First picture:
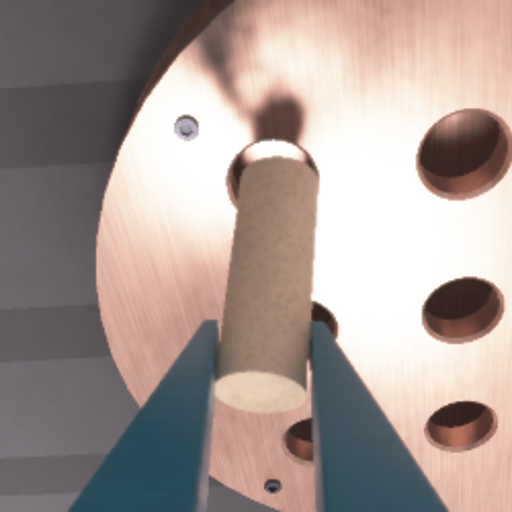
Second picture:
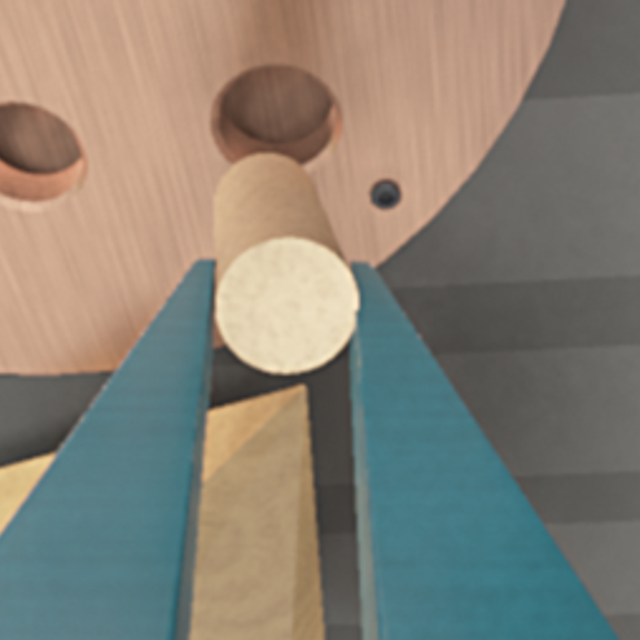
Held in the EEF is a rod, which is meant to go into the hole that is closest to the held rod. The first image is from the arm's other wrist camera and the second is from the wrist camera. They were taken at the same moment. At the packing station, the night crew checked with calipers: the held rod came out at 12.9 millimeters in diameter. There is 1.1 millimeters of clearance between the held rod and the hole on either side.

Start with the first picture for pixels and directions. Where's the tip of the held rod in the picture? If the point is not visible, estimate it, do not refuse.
[279, 184]

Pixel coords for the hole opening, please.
[273, 183]

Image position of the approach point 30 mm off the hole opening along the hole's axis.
[272, 278]

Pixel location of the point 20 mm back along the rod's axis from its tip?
[270, 286]

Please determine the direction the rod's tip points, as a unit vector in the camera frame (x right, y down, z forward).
[0.07, -0.88, 0.46]

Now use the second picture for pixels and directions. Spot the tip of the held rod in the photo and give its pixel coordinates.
[266, 205]

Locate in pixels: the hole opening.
[276, 124]

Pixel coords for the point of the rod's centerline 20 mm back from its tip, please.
[276, 251]

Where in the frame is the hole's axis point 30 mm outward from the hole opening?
[272, 273]

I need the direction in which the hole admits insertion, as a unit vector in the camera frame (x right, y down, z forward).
[0.00, -0.67, 0.74]

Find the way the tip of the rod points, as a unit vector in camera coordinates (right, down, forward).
[-0.08, -0.36, 0.93]

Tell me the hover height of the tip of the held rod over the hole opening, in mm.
10.4

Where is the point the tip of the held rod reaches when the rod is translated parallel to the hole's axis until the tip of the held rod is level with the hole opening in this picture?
[268, 158]

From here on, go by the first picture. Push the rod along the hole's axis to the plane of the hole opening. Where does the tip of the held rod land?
[279, 156]

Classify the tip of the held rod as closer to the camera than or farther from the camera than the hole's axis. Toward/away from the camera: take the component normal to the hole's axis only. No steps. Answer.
Closer

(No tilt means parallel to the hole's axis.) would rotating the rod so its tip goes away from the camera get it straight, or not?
yes

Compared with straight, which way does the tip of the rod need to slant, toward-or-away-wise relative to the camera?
Away from the camera

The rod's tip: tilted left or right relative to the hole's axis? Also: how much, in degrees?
5° right

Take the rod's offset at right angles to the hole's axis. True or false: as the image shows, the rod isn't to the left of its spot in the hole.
True

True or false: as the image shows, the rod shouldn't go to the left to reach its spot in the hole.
False

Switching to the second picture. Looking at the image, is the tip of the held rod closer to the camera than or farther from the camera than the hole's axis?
Farther

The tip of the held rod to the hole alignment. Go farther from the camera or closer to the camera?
Closer
